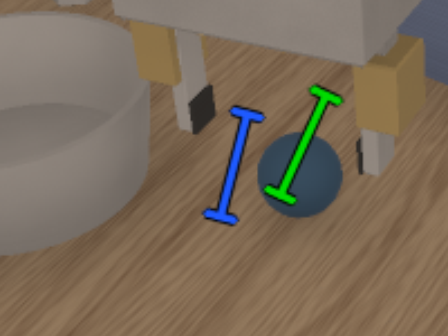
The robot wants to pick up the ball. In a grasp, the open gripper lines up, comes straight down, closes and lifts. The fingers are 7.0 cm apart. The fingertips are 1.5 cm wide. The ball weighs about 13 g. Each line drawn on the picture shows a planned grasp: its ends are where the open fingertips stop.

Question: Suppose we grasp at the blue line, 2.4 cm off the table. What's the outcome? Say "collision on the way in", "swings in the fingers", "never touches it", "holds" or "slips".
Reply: never touches it
